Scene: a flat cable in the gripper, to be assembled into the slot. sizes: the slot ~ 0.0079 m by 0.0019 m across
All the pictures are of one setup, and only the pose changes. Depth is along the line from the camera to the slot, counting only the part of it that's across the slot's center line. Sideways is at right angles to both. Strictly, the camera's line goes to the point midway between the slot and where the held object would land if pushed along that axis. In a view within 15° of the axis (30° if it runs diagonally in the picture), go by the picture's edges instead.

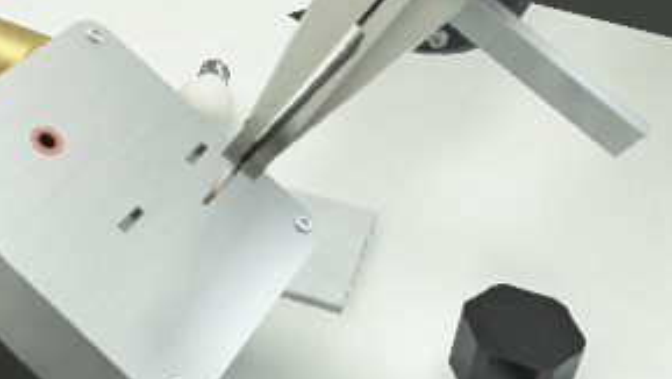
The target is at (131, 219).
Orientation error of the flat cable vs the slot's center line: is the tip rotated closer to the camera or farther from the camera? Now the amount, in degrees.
5° closer

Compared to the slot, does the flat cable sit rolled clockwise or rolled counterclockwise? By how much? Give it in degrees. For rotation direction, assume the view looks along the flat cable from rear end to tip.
7° counterclockwise

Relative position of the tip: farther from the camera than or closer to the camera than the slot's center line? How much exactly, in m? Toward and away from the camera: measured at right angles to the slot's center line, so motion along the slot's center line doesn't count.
0.004 m closer

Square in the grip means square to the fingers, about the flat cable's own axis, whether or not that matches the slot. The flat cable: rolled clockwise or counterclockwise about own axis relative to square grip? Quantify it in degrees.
6° counterclockwise
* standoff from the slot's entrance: 0.026 m

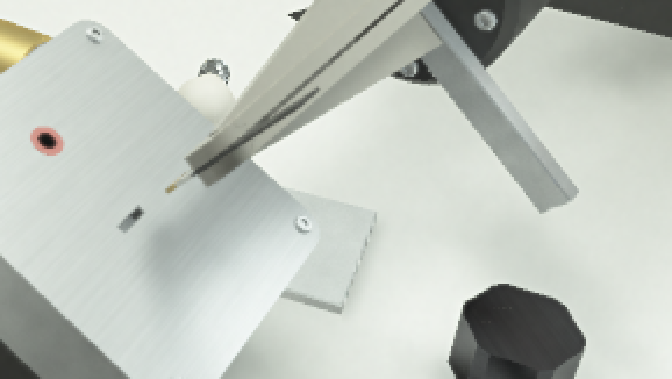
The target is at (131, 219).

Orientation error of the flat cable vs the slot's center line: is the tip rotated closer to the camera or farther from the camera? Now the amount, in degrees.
7° farther

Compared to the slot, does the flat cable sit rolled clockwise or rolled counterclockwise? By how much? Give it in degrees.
3° clockwise

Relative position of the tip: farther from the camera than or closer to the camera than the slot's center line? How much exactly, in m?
0.007 m farther

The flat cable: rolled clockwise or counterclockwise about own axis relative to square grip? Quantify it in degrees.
0°
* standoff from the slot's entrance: 0.010 m

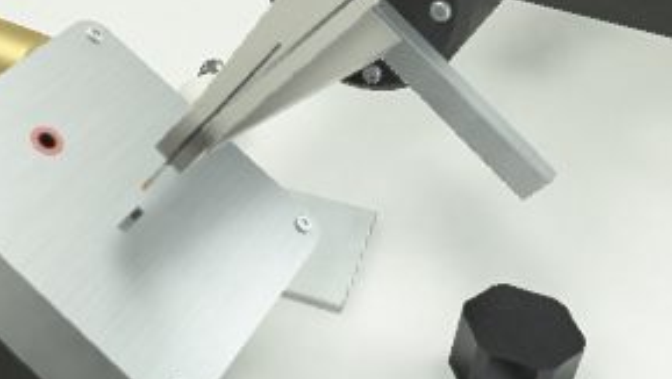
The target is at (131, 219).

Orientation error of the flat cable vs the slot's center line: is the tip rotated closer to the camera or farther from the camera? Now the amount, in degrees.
0°

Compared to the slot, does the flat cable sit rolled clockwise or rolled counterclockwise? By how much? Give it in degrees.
2° counterclockwise

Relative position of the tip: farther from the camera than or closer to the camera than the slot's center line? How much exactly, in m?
0.002 m farther

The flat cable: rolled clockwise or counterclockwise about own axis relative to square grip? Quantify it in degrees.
5° counterclockwise
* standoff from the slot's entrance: 0.011 m

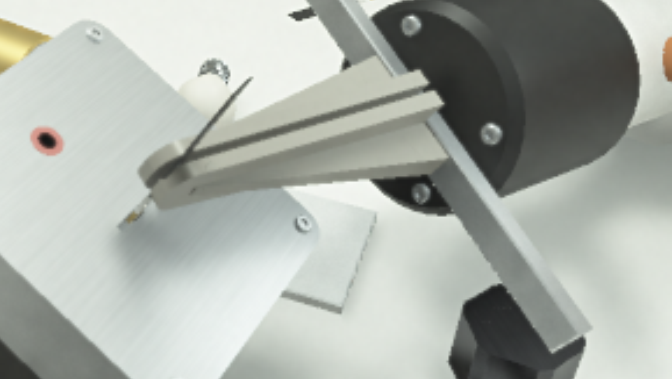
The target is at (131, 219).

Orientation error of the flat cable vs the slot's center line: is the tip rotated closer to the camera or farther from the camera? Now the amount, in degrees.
0°

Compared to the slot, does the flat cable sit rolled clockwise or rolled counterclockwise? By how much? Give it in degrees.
0°

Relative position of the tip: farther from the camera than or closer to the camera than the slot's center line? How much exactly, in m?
0.000 m

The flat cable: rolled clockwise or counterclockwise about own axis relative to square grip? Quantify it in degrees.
23° counterclockwise
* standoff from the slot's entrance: 0.002 m

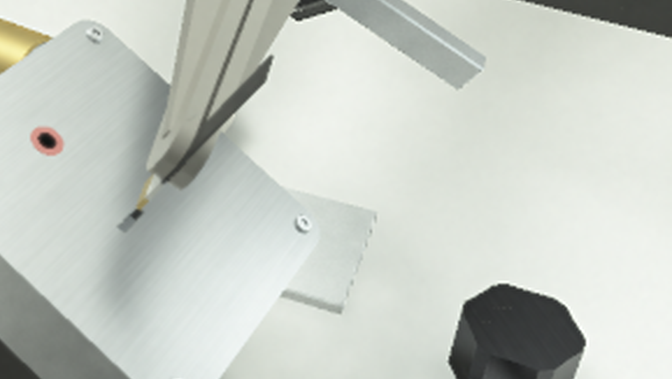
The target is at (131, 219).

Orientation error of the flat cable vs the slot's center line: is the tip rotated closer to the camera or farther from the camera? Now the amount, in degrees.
1° farther

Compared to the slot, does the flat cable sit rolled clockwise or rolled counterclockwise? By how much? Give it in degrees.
18° counterclockwise

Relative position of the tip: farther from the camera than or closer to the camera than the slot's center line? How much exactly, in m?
0.005 m closer

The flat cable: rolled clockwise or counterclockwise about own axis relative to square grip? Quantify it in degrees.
0°
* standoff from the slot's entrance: 0.013 m

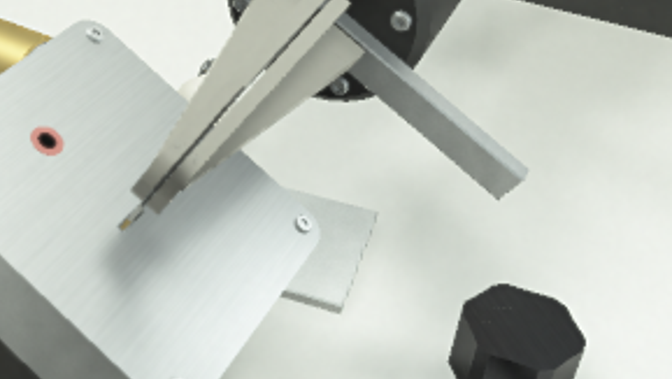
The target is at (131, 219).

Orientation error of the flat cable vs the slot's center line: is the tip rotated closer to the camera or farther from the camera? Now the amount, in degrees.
2° farther

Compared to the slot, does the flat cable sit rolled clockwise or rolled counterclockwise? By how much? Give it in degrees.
2° counterclockwise

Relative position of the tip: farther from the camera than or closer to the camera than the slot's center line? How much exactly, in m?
0.003 m closer

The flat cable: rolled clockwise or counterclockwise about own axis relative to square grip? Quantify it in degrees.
0°
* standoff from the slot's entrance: 0.003 m

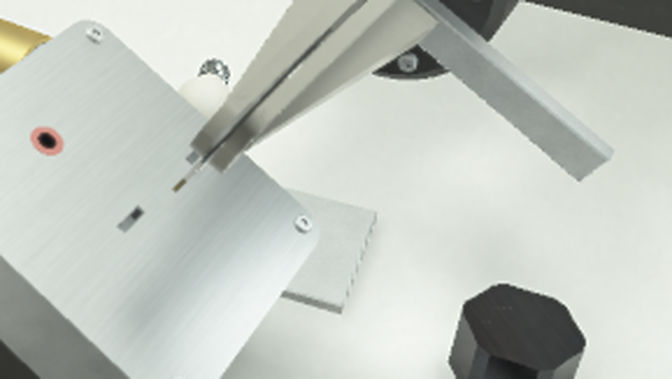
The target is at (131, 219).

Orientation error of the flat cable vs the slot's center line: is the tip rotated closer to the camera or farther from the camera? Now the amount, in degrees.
3° closer

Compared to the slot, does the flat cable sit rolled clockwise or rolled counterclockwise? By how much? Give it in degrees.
1° clockwise

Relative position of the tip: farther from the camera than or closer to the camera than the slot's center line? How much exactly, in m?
0.004 m closer

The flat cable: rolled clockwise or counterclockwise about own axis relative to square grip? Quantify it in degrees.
0°
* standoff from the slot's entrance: 0.023 m
